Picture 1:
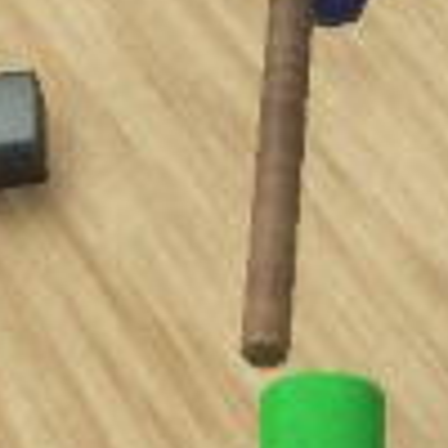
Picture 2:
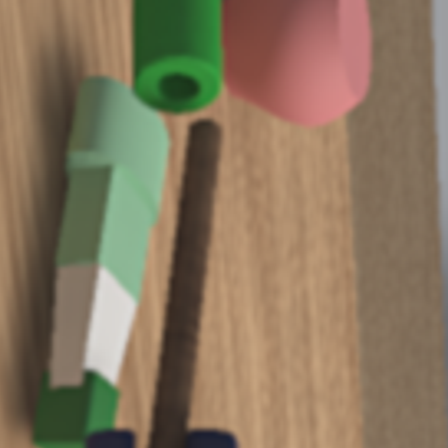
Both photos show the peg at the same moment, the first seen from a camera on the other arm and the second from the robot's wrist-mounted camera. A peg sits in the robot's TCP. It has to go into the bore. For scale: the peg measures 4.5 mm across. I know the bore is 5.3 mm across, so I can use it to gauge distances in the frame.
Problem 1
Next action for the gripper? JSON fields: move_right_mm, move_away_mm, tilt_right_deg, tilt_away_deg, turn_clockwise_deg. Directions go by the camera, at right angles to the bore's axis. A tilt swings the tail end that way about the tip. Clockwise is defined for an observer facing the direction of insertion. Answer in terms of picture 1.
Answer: {"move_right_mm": 5.2, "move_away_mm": 1.4, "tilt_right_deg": -3, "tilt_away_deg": -6, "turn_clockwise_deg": 0}
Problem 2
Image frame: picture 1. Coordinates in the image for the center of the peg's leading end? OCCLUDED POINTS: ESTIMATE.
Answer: (264, 361)
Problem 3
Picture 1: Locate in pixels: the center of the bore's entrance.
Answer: (322, 394)
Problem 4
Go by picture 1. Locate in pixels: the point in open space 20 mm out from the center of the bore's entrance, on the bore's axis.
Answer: (321, 193)
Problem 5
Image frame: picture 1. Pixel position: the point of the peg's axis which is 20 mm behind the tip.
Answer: (278, 173)
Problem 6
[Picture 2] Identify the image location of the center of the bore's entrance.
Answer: (176, 88)
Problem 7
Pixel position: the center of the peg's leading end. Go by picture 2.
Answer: (206, 125)
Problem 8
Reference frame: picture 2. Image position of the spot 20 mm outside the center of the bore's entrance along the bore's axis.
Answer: (178, 231)
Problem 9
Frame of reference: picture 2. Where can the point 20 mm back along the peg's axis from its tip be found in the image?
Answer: (189, 264)
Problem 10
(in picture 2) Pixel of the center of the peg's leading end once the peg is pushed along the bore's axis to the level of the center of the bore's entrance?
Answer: (205, 108)
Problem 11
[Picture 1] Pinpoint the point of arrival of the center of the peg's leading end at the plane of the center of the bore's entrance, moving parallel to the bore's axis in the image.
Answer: (263, 387)
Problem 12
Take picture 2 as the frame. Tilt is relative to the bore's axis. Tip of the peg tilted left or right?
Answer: Right
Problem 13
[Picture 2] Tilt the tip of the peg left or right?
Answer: Left
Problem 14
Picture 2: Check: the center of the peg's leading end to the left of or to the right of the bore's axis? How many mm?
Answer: Right, 3.6 mm
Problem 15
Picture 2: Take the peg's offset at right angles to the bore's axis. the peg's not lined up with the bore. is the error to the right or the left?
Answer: to the right
